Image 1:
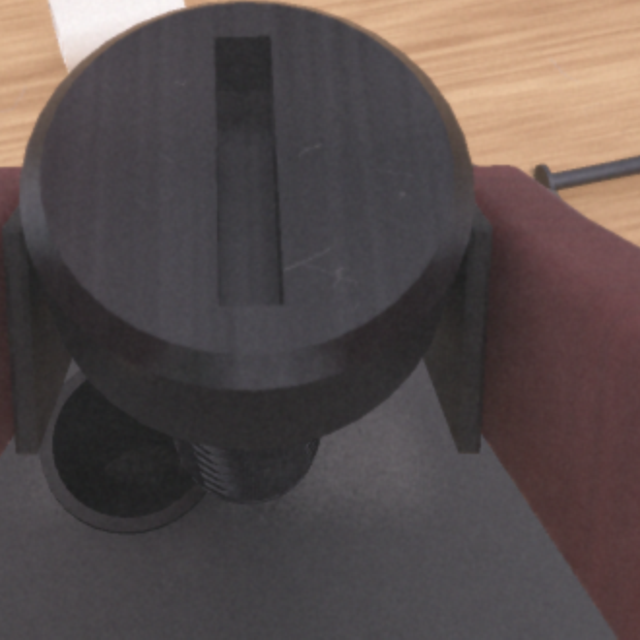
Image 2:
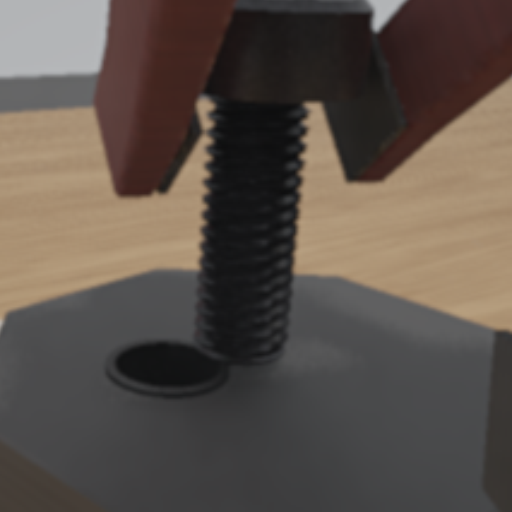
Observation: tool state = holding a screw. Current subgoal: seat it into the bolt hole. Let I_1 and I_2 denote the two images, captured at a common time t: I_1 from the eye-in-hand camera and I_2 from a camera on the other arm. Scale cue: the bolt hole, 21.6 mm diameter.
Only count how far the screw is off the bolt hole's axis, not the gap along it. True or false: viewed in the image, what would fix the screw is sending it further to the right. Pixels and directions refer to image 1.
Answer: False
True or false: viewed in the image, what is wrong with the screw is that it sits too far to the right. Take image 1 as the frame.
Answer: True
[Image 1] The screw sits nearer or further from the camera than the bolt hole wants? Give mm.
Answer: Nearer, 2.6 mm.
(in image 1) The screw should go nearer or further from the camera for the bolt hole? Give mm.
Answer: Further, 2.6 mm.
